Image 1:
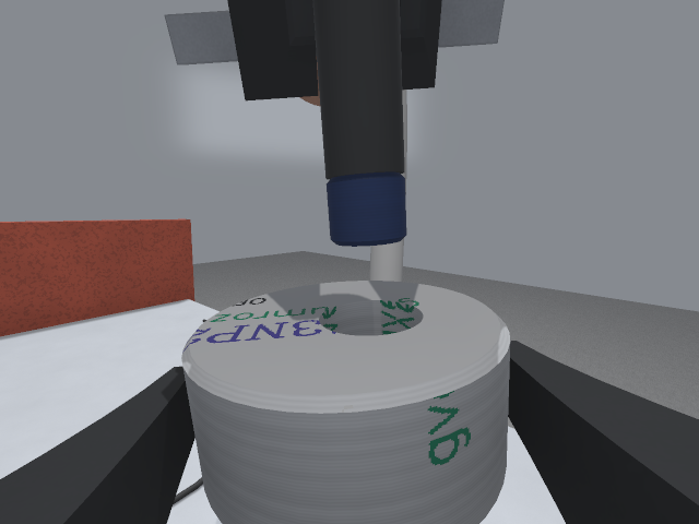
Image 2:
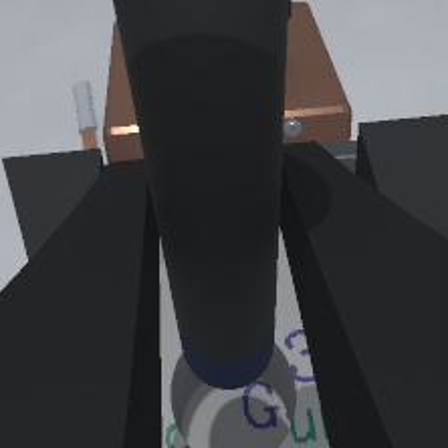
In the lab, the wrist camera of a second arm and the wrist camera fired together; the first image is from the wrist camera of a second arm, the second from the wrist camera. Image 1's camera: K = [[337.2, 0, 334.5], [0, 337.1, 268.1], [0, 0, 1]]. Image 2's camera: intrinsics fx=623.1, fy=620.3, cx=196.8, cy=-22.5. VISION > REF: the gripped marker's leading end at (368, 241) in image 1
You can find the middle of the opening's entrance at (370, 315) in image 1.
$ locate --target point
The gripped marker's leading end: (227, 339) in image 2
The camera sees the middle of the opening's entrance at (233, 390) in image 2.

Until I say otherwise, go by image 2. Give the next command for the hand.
It's lined up and straight, so guide it straight in.
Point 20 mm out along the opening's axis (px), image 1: (365, 222)
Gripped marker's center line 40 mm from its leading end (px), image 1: (356, 16)
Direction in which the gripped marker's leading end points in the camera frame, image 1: [0.07, 0.98, 0.19]
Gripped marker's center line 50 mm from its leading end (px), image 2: (214, 161)
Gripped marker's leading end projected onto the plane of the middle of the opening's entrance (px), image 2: (230, 375)
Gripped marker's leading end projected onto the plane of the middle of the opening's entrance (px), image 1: (372, 319)
